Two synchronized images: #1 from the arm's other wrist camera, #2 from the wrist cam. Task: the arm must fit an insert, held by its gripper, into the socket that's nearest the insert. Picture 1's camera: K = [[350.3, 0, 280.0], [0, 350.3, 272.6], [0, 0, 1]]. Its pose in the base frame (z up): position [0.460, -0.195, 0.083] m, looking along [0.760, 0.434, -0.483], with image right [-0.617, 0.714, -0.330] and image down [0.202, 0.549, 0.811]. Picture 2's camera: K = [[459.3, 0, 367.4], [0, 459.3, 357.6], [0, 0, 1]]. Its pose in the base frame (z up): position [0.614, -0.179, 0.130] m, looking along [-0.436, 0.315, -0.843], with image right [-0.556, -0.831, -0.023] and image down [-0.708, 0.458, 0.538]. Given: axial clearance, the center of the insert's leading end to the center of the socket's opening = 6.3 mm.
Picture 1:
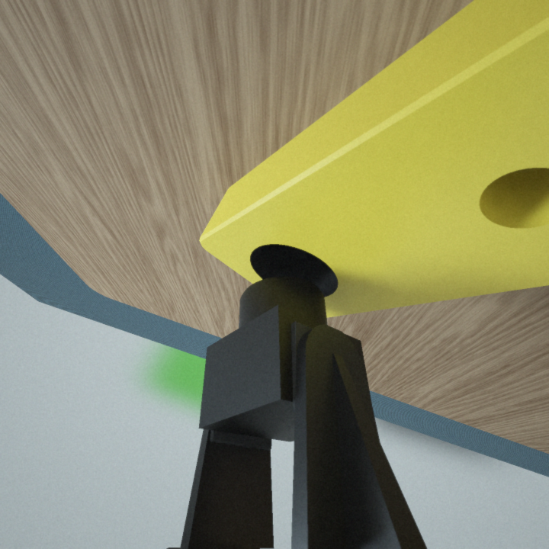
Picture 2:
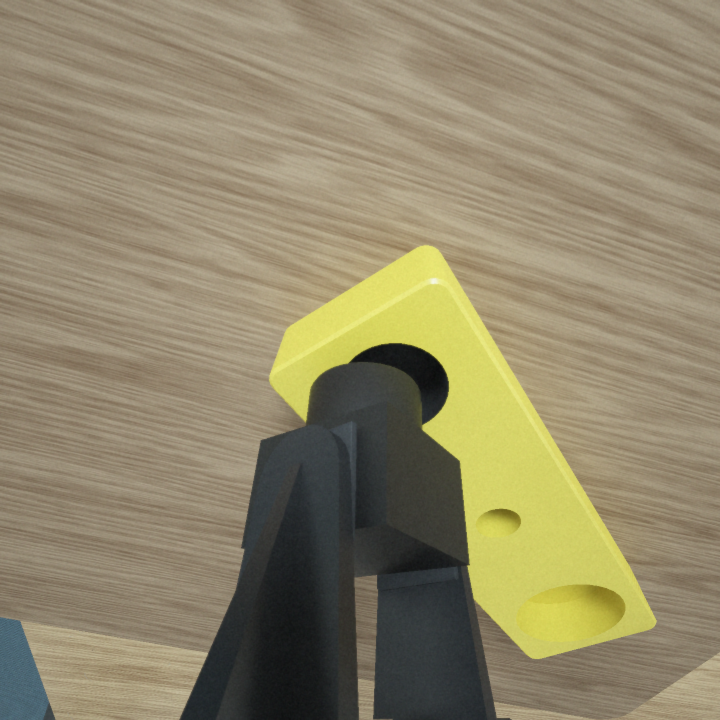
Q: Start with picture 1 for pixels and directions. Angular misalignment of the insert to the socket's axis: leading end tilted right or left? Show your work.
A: Leading end at (282, 299)
30 mm back along its center line: (285, 385)
If it were straight, that would be at (250, 381)
The difference has a component of 33.2 px right
At about 3.3 px/mm, that's 33.2 / 3.3 = 10.1 mm
Its tail end leans asin(10.1 / 30) = 20° that way, so its leading end points left
=> Left

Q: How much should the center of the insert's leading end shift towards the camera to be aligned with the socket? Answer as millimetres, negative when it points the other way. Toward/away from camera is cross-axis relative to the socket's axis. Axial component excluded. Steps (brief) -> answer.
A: Picture 1: leading end at (282, 299), socket at (292, 273)
Picture 2: leading end at (365, 392), socket at (393, 390)
Let g be the gap along the axis, d the offset away from picture 1's camera, and s the offset to the right in picture 1
s ≈ -0.3 mm
In picture 1 it looks 9.8 mm out along the axis: 0.87 g + 0.49 d = 9.8
In picture 2 it looks -7.6 mm across the axis (right is positive): -0.88 d - 0.47 s = -7.6
Solving: g = 6.3 mm, d = 8.8 mm
=> 8.8

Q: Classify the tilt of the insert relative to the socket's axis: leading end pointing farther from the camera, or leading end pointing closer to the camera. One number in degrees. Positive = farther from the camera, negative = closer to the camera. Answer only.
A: 9
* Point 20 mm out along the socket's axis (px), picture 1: (272, 326)
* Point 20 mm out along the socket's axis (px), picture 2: (395, 438)
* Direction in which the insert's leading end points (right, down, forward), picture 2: [0.03, -0.81, 0.59]
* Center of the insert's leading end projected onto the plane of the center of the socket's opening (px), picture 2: (366, 378)
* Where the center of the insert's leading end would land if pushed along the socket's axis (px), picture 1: (287, 284)
